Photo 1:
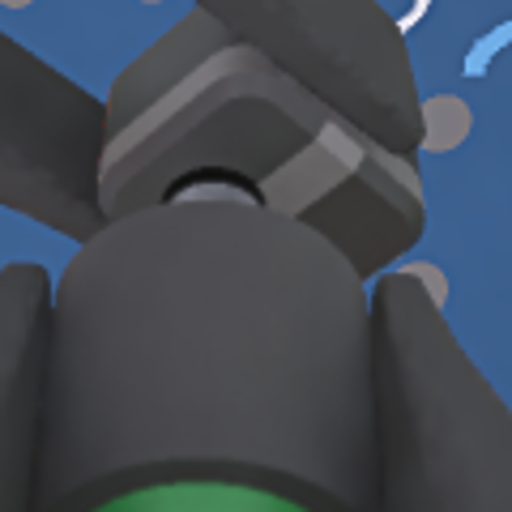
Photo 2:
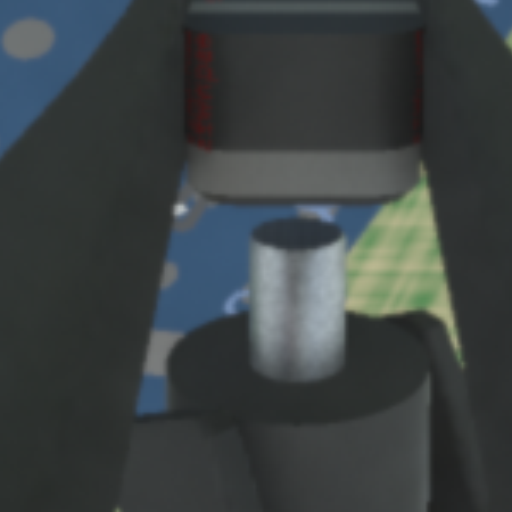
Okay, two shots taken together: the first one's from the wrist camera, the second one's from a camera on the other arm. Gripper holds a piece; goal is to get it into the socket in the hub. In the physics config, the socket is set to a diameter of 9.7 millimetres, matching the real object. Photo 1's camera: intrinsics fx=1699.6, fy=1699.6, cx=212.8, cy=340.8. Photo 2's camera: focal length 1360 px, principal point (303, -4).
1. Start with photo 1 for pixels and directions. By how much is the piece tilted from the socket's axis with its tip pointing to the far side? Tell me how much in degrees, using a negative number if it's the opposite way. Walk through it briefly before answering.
If it were straight, the piece would be seen about 39° from end-on
It's seen about 39° from end-on
Its back end leans 39 - 39 = 0°
So: 0

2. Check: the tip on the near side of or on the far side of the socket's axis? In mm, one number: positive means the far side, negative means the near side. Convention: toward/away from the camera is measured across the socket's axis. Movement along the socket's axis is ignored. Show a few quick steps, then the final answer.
Photo 1: tip at (213, 223), socket at (213, 209)
Photo 2: tip at (297, 233), socket at (279, 178)
Let g be the gap along the axis, d the offset away from photo 1's camera, and s the offset to the right in photo 1
s ≈ 0.0 mm
In photo 1 it looks 1.3 mm out along the axis: 0.62 g + 0.78 d = 1.3
In photo 2 it looks 5.2 mm out along the axis: 0.95 g - 0.22 d - 0.23 s = 5.2
Solving: g = 4.9 mm, d = -2.3 mm
So: -2.3
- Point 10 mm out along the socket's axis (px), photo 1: (211, 281)
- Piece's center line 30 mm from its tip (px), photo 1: (206, 477)
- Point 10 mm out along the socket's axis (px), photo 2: (280, 276)
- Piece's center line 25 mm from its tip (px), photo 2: (297, 469)
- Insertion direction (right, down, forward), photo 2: [0.00, -0.98, -0.19]
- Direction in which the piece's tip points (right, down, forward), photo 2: [0.00, -0.98, -0.19]
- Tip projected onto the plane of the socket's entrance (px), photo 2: (297, 184)
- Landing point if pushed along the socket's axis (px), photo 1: (214, 189)
